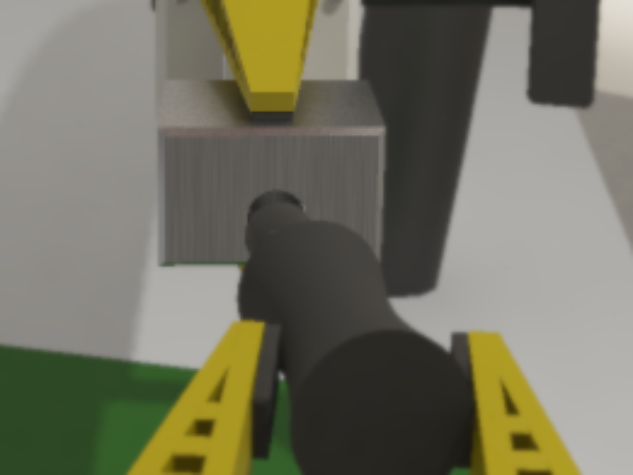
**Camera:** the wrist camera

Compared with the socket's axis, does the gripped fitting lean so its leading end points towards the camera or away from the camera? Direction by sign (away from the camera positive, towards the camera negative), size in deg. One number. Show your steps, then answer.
Leading end at (277, 233)
50 mm back along its center line: (340, 344)
If it were straight, that would be at (292, 379)
The difference has a component of 26.5 px towards the camera
At about 6.66 px/mm, that's 26.5 / 6.66 = 4.0 mm
Its tail end leans asin(4.0 / 50) = 5° that way, so its leading end points away from the camera
Answer: 5
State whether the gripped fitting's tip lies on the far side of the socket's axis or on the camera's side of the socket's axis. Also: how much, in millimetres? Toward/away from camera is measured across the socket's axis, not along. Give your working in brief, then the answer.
Leading end at (277, 233), socket at (276, 219)
Gap along the axis ≈ 43.2 mm
Pushed straight in, it lands at (269, 149)
Its miss has a component of 70.1 px towards the camera
Scale that way ≈ 4.57 px/mm
Offset = 70.1 / 4.57 = 15.3 mm
Answer: Camera's side, 15.3 mm
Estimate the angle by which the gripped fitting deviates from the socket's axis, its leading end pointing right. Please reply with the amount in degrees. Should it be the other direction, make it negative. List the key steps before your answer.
Leading end at (277, 233)
50 mm back along its center line: (340, 344)
If it were straight, that would be at (292, 379)
The difference has a component of 51.0 px right
At about 7.28 px/mm, that's 51.0 / 7.28 = 7.0 mm
Its tail end leans asin(7.0 / 50) = 8° that way, so its leading end points left
Answer: -8
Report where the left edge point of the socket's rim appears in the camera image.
(247, 222)
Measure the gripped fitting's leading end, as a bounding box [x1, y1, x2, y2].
[246, 202, 309, 264]
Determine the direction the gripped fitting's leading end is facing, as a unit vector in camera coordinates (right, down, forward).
[-0.23, -0.11, 0.97]
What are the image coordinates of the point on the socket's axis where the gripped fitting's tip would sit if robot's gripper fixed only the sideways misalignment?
(285, 314)
